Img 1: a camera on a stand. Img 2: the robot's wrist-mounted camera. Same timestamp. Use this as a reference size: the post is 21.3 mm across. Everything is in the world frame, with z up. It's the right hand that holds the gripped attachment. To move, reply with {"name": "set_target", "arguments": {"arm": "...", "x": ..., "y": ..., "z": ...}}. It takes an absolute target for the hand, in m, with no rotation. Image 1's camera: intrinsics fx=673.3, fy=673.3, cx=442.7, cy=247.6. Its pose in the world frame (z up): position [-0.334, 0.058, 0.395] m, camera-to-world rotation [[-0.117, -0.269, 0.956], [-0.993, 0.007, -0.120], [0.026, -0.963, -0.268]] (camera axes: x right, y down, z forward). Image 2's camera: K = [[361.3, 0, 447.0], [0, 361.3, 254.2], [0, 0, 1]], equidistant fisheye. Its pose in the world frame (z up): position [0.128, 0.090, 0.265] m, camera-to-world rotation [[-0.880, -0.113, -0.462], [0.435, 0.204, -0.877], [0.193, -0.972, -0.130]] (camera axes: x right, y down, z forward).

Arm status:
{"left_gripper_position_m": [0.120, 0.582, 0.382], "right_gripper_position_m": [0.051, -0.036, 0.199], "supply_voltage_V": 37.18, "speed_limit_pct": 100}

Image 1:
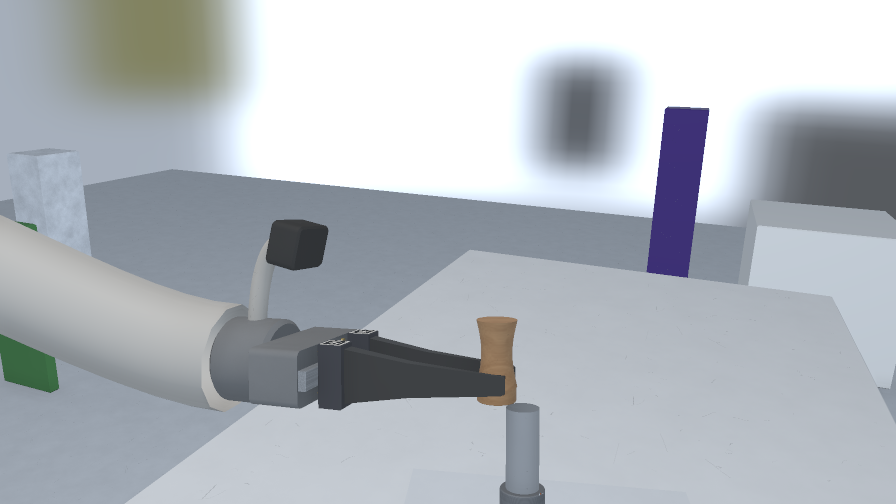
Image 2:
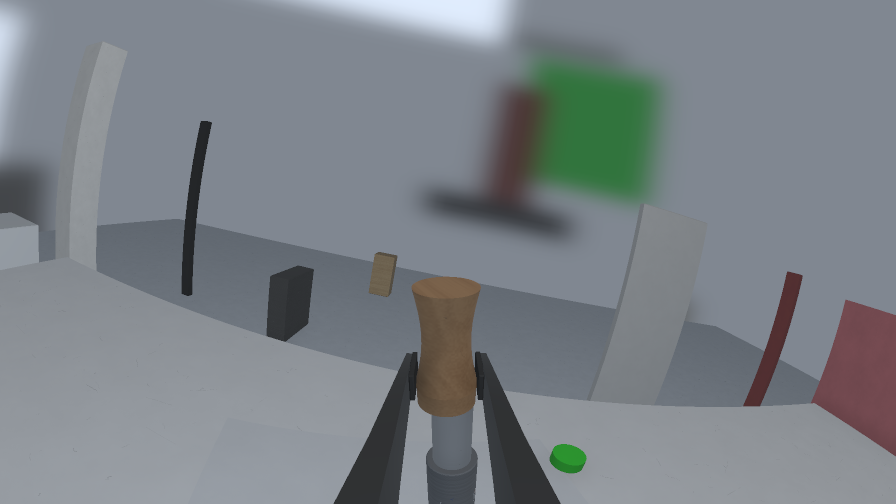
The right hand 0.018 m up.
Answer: {"name": "set_target", "arguments": {"arm": "right", "x": 0.051, "y": -0.036, "z": 0.217}}
